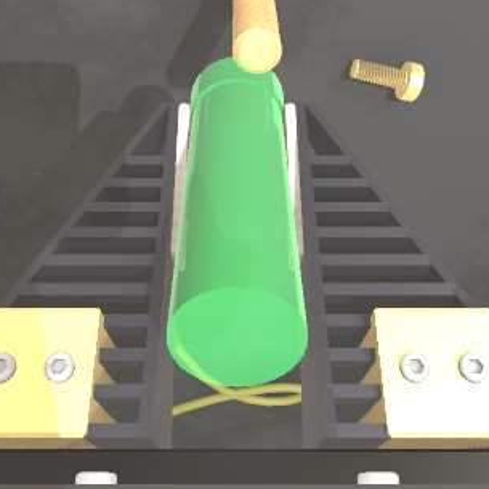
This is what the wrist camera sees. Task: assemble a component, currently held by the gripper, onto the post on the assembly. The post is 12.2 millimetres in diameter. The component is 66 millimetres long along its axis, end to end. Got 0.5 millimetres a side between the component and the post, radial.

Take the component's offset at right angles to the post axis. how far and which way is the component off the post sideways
4.9 mm left

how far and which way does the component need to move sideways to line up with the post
4.9 mm right
